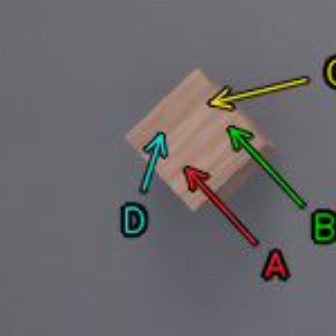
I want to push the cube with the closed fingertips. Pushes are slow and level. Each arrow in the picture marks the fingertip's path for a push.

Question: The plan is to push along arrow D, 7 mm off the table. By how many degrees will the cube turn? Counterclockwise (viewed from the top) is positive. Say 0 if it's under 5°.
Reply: -25
